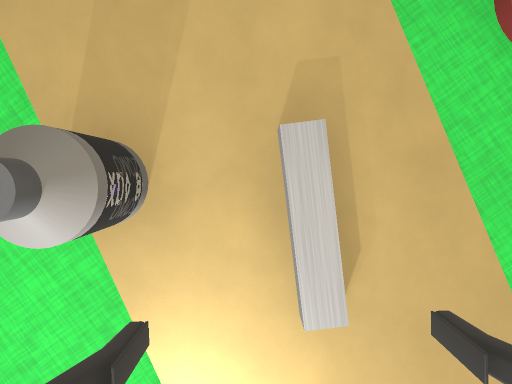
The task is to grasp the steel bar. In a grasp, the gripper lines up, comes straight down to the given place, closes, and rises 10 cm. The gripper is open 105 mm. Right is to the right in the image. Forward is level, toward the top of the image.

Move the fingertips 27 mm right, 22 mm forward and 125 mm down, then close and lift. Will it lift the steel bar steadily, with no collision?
Yes.

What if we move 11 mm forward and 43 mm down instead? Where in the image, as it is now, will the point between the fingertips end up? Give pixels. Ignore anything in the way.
(282, 270)

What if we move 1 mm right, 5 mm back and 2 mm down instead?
(292, 339)

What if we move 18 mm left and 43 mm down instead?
(244, 292)
